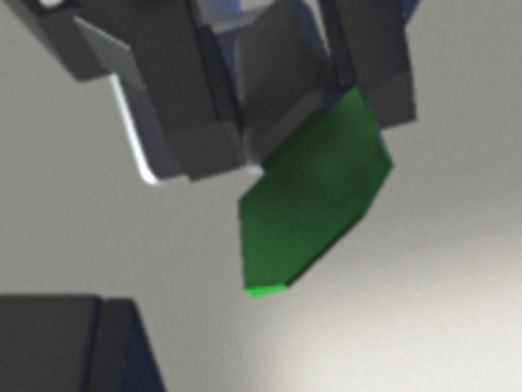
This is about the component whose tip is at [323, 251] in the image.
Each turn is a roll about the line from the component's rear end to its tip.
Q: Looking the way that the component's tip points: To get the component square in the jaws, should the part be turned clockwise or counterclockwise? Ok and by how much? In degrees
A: Counterclockwise, 30°

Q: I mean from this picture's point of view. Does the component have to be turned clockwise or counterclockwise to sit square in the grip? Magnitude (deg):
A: Clockwise, 30°
